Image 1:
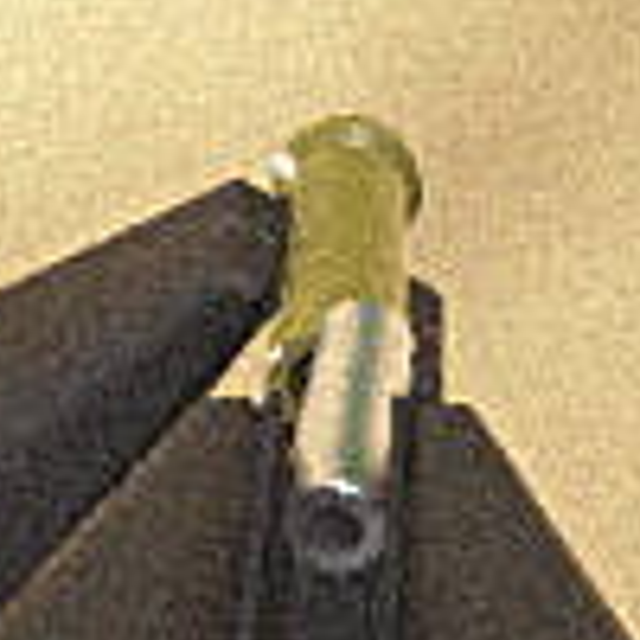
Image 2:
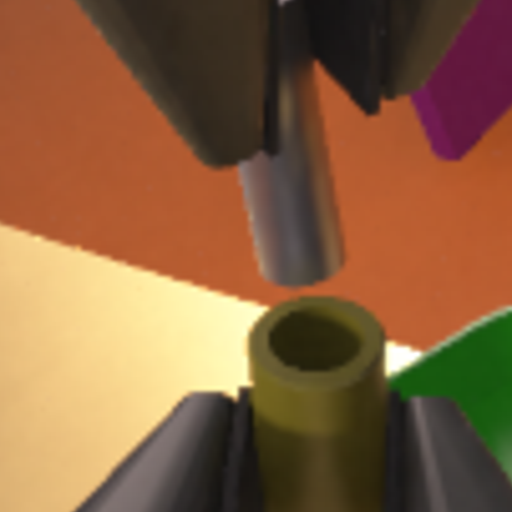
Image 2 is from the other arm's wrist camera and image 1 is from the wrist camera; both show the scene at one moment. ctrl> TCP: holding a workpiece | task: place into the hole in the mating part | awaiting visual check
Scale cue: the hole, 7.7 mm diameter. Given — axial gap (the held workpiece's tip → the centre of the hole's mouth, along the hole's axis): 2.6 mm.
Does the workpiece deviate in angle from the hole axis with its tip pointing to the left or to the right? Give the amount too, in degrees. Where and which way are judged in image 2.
right, 5.9°
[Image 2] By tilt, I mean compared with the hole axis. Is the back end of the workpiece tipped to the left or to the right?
left
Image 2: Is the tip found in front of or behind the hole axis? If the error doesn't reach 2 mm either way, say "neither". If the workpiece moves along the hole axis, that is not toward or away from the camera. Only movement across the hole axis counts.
behind
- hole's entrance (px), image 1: [334, 384]
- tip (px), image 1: [364, 341]
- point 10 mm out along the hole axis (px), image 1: [329, 463]
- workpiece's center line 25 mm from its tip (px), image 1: [333, 528]
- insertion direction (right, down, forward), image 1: [-0.02, -0.40, 0.92]
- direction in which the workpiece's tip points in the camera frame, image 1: [0.03, -0.29, 0.96]
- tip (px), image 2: [303, 260]
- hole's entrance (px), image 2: [316, 338]
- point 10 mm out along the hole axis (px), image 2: [310, 244]
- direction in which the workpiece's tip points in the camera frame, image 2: [0.10, 0.89, 0.44]
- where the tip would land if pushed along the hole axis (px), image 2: [304, 283]
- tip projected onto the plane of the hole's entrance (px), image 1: [365, 321]
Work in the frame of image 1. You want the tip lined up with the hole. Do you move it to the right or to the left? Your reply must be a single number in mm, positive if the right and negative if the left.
-2.2
